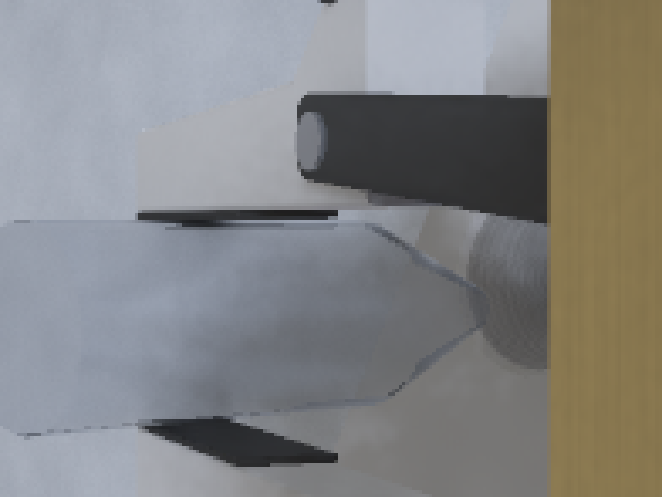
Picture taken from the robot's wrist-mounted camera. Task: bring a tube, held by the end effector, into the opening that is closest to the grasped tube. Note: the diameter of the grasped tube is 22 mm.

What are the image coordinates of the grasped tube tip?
[472, 308]
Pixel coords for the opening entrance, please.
[531, 279]
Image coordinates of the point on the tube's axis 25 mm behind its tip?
[325, 314]
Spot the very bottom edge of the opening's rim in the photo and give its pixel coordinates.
[532, 369]
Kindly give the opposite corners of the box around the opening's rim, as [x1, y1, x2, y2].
[462, 189, 607, 369]
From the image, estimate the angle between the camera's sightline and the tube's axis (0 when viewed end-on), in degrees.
42°
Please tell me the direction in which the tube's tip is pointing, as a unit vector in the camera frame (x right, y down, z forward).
[0.82, 0.00, 0.58]
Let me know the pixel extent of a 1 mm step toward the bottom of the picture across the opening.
7.7
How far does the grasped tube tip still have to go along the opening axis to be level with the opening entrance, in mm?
11.2 mm
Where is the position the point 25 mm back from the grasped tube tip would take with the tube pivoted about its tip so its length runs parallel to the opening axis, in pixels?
[327, 308]
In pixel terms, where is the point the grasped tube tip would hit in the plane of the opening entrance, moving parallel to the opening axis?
[530, 307]
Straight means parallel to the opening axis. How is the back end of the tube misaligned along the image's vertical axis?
Tilted down
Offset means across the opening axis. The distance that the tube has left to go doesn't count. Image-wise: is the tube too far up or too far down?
Too far down
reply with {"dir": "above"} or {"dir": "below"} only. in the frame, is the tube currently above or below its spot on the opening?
{"dir": "below"}
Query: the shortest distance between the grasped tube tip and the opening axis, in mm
3.7 mm
